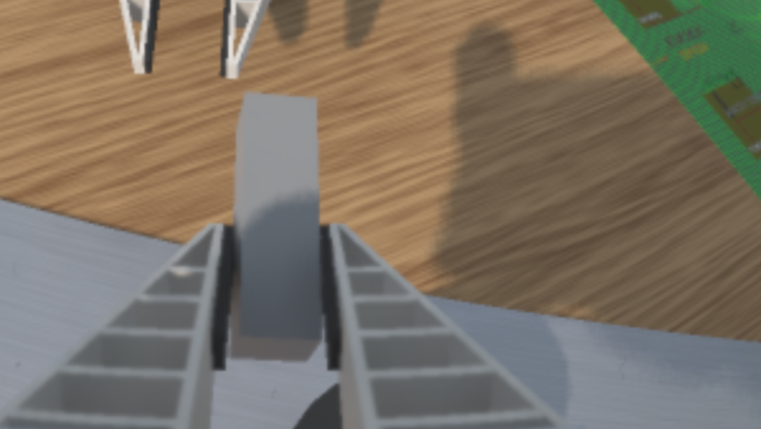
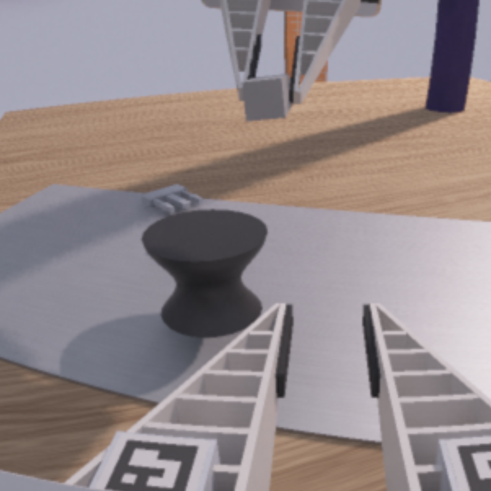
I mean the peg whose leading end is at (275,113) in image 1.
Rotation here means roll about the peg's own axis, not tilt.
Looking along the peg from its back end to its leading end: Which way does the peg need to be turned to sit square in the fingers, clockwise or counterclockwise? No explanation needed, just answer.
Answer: Counterclockwise
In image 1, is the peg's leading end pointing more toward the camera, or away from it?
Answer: Away
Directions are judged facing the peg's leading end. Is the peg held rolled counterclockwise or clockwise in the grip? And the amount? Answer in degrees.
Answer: Counterclockwise, 9 degrees
